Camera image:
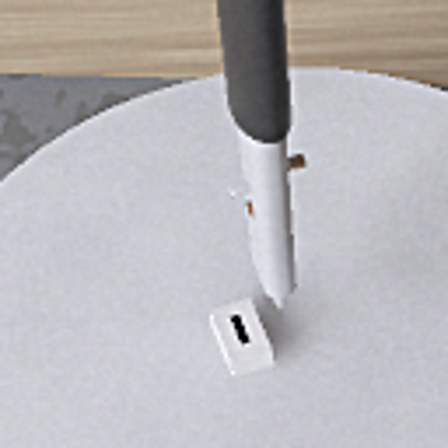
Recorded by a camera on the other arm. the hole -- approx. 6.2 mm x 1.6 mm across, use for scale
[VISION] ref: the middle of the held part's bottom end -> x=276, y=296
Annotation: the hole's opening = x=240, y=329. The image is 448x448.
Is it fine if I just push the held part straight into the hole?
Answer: No. Move the held part 6.2 mm left and 3.6 mm away from the camera. Then slide it straight in.

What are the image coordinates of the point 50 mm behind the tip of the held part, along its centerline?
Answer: x=252, y=25

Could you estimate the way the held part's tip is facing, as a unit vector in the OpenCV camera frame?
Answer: [-0.02, 0.61, 0.79]

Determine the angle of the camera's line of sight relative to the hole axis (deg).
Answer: 40.6°

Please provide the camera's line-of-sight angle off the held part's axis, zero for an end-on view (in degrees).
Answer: 41.1°

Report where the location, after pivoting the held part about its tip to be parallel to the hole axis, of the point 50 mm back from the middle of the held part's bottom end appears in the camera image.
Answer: x=237, y=24
